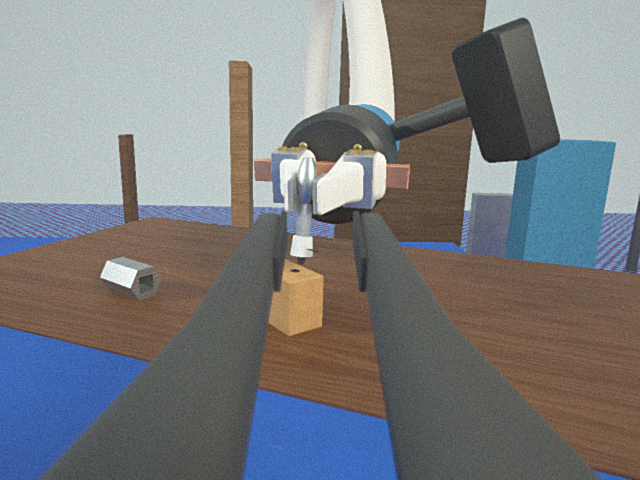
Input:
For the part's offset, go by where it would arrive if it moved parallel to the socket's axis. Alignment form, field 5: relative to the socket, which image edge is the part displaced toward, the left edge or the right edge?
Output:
Right edge

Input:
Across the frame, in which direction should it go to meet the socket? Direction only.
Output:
left

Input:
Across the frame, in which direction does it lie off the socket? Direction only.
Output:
right

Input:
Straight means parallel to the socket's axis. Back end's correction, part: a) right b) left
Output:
b

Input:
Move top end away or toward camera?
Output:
toward

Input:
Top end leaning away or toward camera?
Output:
away
